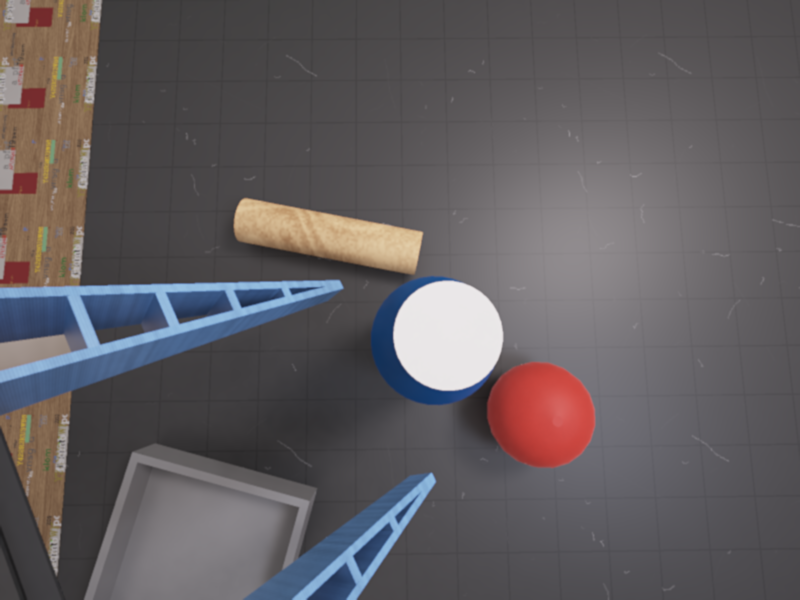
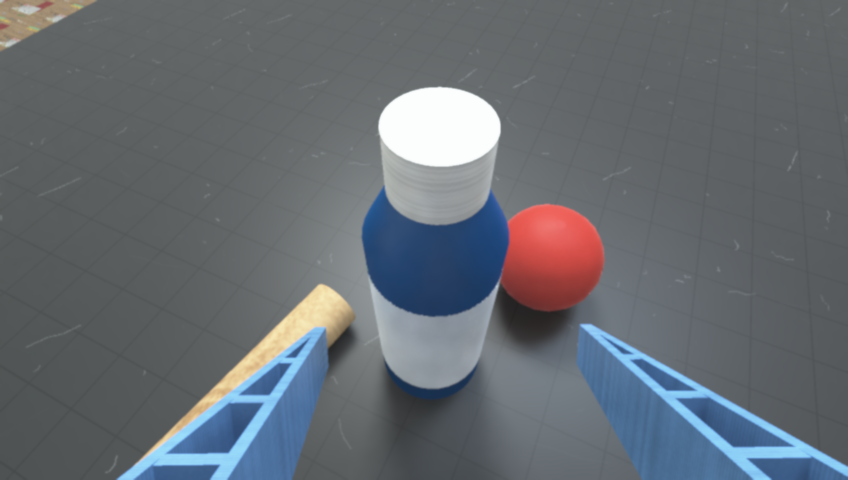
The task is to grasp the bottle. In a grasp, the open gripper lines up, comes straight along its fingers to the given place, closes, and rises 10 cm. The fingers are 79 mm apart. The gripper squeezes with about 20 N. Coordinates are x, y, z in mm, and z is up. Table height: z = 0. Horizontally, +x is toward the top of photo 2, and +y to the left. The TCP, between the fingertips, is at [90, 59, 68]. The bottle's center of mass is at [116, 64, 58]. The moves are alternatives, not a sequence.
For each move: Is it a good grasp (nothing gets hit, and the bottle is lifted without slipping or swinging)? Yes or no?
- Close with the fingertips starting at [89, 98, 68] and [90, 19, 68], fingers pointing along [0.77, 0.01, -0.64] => No
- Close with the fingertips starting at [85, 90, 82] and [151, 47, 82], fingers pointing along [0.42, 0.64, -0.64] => Yes
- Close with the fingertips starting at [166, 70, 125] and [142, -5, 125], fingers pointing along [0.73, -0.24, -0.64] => No
